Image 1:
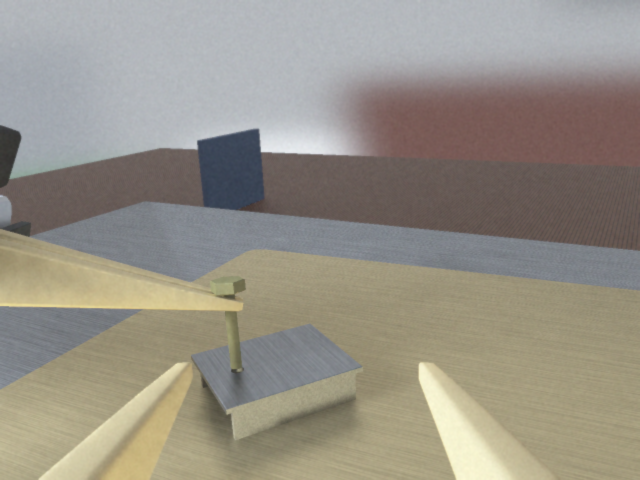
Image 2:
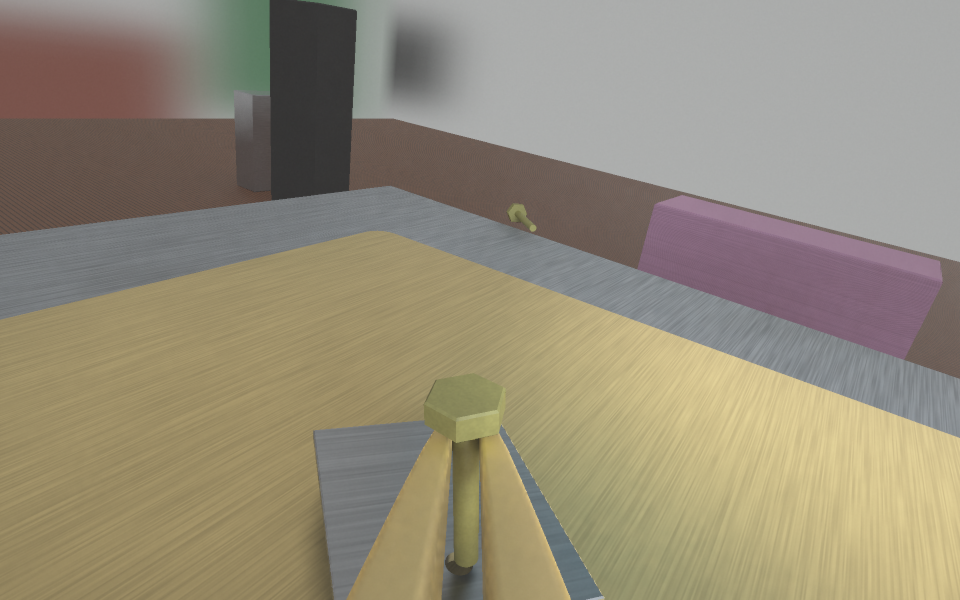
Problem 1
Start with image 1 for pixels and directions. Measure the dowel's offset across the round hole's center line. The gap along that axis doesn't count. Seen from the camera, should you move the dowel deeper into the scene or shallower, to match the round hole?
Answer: Deeper
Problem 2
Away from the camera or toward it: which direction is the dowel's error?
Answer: Toward the camera.
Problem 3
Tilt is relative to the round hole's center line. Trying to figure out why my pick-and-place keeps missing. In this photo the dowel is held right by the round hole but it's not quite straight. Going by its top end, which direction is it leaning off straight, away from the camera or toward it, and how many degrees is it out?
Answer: Away from the camera, 7°
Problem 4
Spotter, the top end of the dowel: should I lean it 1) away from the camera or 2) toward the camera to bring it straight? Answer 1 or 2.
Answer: 2
